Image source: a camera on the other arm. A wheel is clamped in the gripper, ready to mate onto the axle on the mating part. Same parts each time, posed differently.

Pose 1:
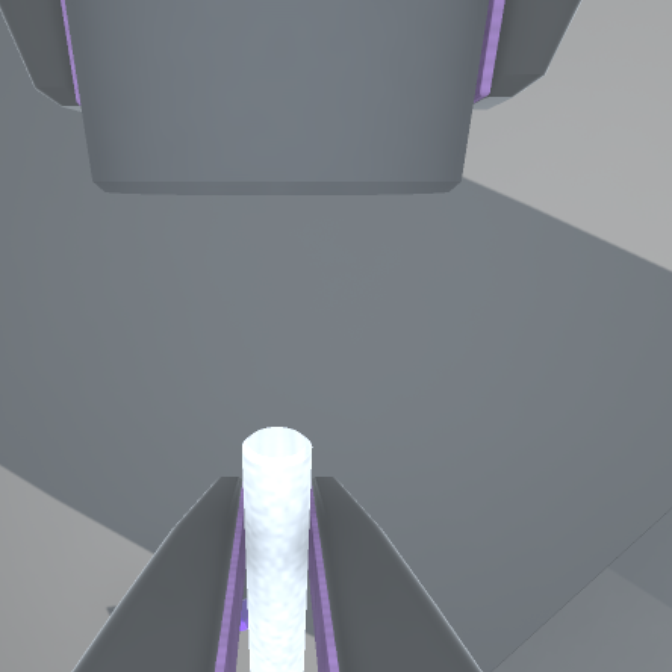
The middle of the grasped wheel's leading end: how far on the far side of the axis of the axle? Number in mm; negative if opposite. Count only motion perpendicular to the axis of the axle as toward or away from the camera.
0
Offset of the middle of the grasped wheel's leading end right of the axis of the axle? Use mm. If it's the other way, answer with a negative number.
0
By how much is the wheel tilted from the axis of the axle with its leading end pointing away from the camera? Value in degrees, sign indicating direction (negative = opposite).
0.0
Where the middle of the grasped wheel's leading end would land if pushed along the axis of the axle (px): [276, 441]
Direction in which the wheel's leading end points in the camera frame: [0.00, 0.91, 0.41]

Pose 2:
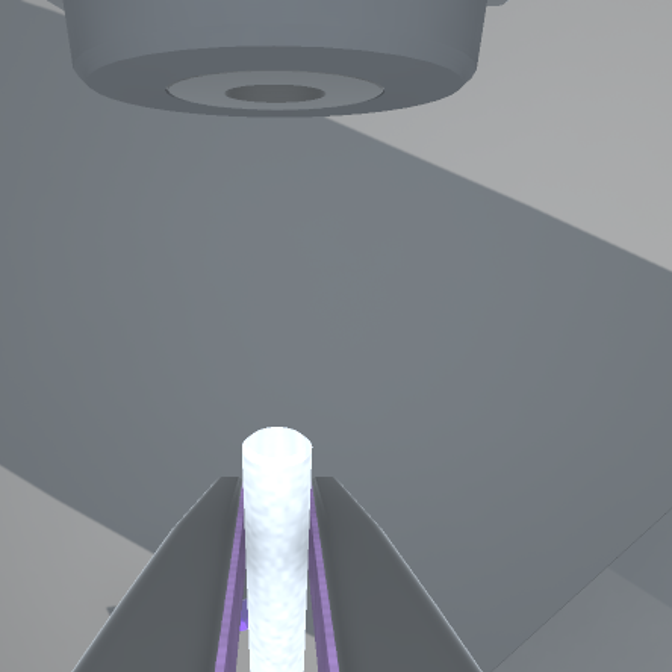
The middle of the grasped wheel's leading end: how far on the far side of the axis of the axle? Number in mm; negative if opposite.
0
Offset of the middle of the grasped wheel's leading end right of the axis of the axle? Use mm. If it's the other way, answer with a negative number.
0
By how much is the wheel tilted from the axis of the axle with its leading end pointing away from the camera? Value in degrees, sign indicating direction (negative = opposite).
-0.2
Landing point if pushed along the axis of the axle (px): [275, 441]
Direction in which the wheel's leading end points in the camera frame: [0.00, 0.91, 0.40]

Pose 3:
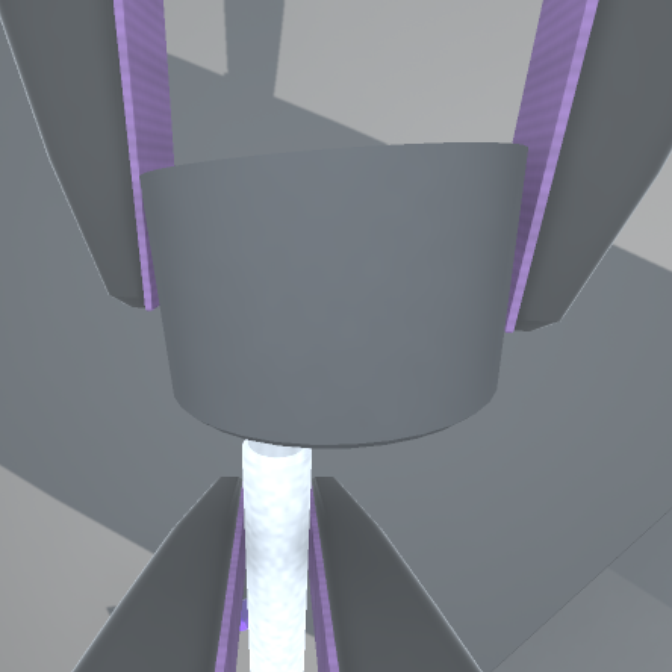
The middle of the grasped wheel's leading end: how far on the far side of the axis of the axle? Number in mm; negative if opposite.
-2
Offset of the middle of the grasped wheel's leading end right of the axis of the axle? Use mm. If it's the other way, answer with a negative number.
6
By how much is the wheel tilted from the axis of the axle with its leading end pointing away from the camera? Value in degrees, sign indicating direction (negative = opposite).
-2.2
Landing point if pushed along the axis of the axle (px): [324, 451]
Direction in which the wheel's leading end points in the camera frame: [0.06, 0.93, 0.37]

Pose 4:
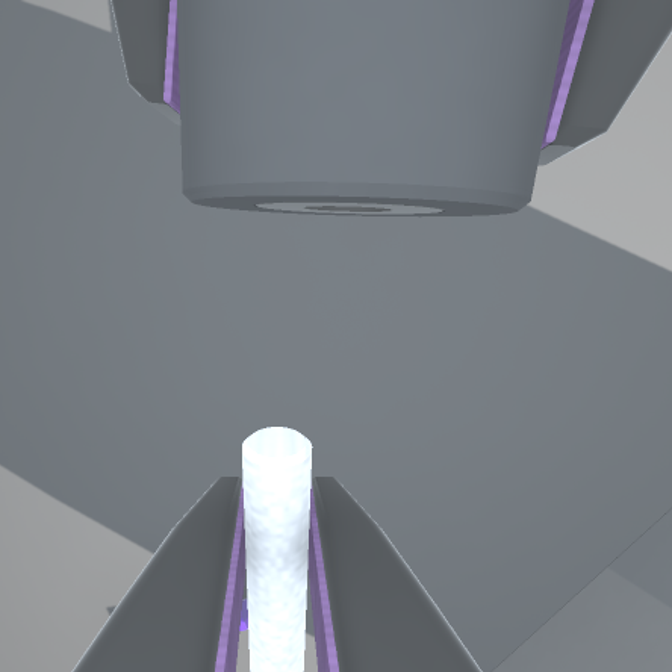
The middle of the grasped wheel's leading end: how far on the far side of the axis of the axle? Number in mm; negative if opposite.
3
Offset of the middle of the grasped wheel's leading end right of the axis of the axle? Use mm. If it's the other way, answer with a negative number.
7
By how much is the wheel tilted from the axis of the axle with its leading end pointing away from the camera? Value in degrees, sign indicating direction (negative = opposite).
-6.1
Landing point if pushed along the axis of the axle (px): [333, 432]
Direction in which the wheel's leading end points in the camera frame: [-0.03, 0.95, 0.31]

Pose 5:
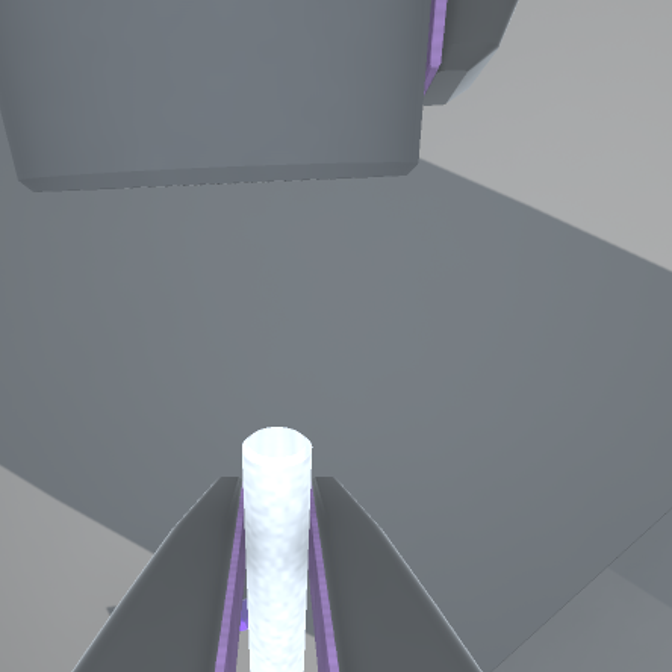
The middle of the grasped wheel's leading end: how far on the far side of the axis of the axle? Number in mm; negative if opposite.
-3
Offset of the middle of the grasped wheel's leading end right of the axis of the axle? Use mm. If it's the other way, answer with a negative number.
-5
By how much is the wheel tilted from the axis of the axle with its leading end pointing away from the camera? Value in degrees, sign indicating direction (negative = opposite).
-0.4
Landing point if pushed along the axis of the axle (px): [237, 454]
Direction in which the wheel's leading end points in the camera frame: [0.04, 0.91, 0.40]
